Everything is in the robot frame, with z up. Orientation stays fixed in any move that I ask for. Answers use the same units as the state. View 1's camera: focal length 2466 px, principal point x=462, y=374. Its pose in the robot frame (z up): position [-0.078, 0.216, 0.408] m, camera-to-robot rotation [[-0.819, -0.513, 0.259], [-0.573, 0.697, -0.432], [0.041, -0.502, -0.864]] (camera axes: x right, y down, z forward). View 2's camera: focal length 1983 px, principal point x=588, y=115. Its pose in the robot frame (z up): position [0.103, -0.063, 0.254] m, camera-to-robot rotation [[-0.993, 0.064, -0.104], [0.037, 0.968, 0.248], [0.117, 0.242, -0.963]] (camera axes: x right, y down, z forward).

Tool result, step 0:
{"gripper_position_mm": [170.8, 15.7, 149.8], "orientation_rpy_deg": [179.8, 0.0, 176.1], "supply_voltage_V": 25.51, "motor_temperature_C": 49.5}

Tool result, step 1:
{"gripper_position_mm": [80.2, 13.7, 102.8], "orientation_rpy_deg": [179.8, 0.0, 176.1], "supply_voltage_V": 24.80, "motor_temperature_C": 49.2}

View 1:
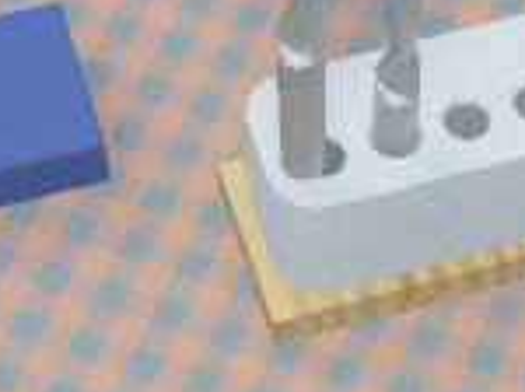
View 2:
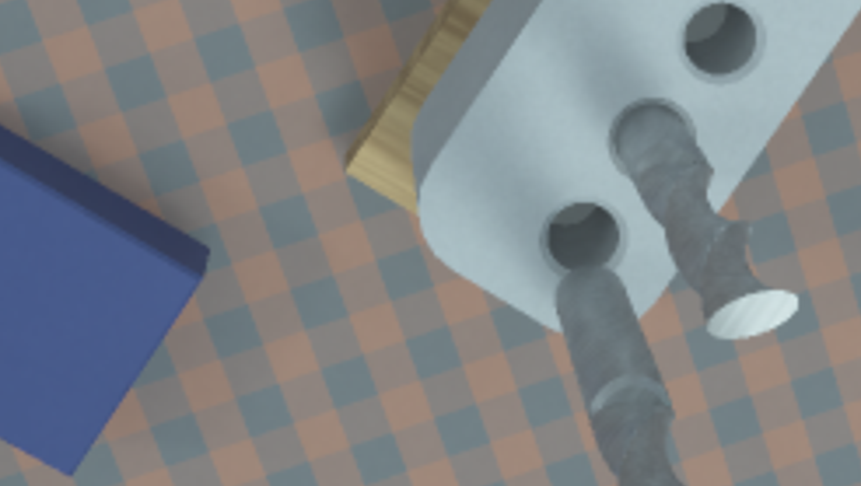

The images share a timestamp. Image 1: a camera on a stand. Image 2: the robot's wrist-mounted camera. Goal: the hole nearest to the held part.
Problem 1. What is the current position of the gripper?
[80.2, 13.7, 102.8]
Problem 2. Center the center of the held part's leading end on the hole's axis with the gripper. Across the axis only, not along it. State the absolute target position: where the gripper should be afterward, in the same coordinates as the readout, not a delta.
[80.2, 8.0, 102.8]
